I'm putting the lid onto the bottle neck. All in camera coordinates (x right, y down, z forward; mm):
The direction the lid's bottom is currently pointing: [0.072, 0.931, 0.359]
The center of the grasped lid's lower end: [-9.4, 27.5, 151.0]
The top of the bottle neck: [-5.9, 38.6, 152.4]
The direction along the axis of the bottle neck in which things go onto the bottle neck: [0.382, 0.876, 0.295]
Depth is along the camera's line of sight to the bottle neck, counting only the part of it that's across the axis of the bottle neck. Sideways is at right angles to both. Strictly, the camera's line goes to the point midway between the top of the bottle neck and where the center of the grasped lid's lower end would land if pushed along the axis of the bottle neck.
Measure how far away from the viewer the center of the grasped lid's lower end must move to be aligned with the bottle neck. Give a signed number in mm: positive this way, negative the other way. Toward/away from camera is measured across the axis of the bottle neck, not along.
-1.8
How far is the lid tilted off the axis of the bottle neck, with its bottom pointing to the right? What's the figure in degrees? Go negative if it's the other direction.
-17
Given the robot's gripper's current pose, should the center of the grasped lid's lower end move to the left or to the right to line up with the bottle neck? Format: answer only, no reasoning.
left
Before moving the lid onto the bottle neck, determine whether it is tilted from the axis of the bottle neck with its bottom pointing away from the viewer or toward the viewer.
away
